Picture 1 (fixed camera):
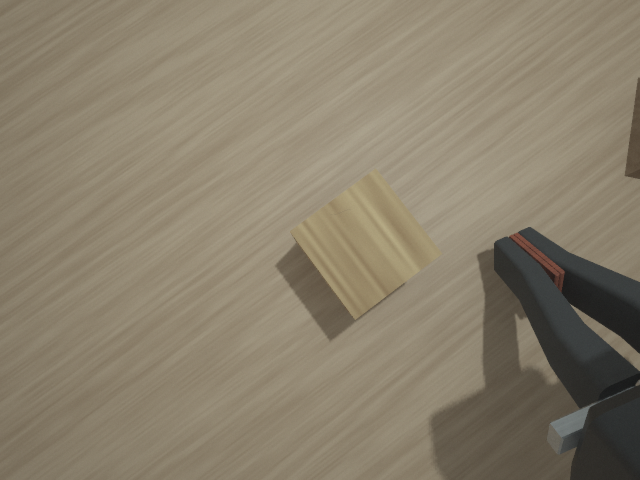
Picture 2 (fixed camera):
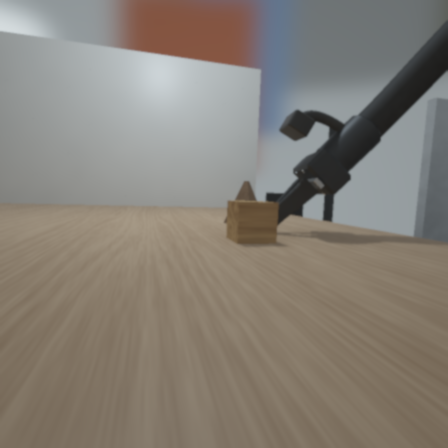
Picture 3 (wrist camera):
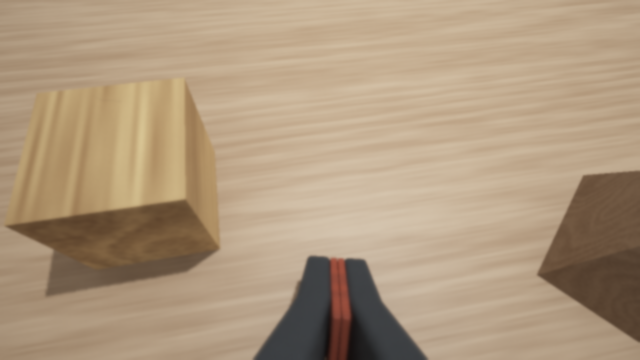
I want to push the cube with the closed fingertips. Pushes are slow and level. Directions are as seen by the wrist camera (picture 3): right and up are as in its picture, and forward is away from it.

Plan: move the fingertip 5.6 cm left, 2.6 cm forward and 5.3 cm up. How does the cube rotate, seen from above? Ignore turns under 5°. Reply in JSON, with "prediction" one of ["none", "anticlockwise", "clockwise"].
{"prediction": "anticlockwise"}
